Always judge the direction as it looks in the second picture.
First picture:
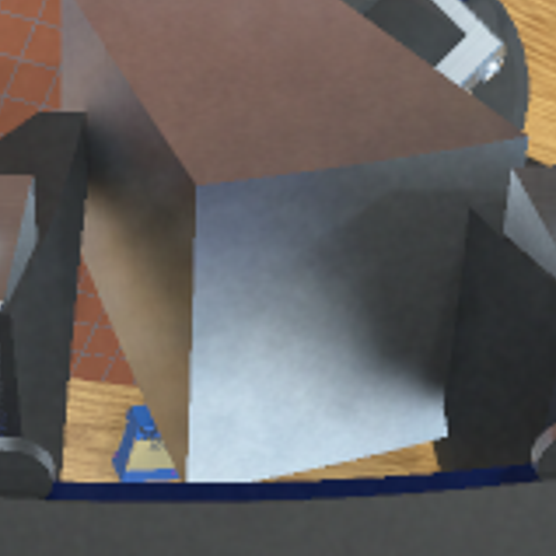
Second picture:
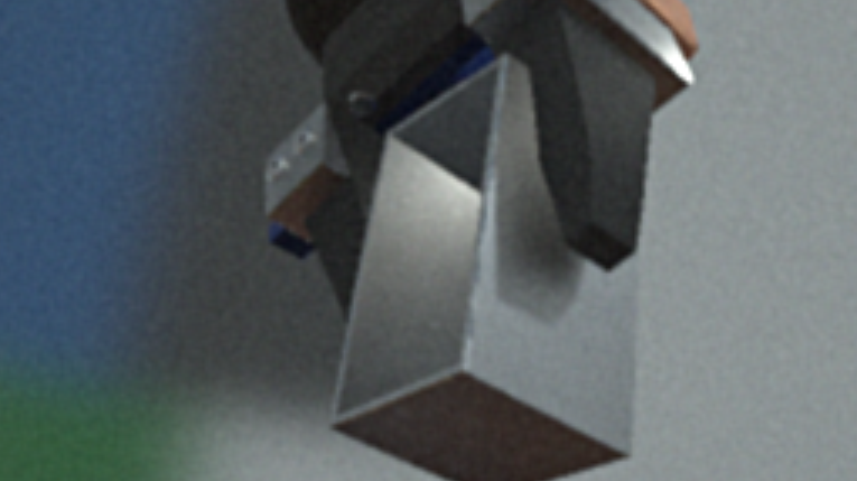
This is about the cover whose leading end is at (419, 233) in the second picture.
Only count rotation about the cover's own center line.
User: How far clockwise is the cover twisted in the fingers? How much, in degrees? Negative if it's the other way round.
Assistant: 16.1
